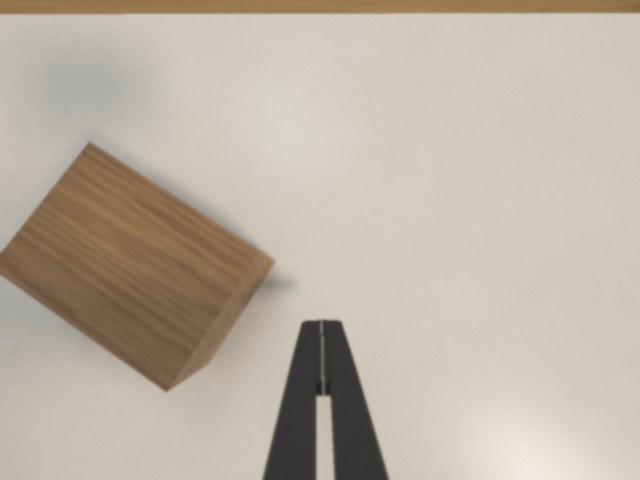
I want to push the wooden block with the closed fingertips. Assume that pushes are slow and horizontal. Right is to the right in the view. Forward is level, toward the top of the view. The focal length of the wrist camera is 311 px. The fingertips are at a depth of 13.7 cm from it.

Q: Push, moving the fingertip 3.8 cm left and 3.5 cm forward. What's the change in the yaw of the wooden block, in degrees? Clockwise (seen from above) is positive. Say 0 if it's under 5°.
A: -13

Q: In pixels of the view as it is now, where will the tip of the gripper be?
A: (238, 247)
